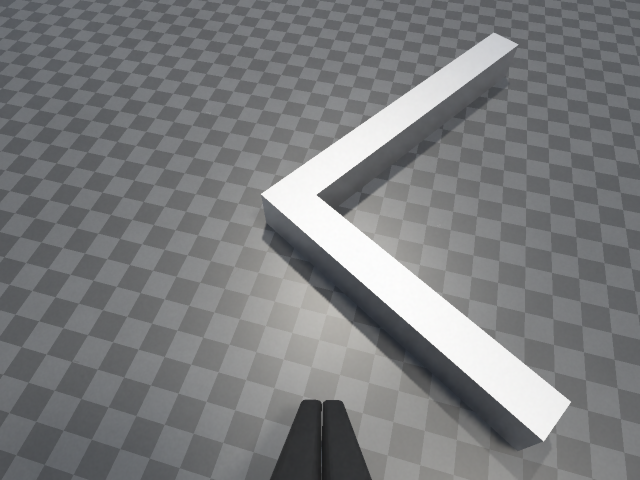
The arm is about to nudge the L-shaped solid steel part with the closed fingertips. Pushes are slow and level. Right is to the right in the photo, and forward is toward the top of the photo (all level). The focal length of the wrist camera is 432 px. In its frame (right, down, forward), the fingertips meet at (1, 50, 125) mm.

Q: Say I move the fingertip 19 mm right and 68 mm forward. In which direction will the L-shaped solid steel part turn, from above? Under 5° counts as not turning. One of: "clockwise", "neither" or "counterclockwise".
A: neither
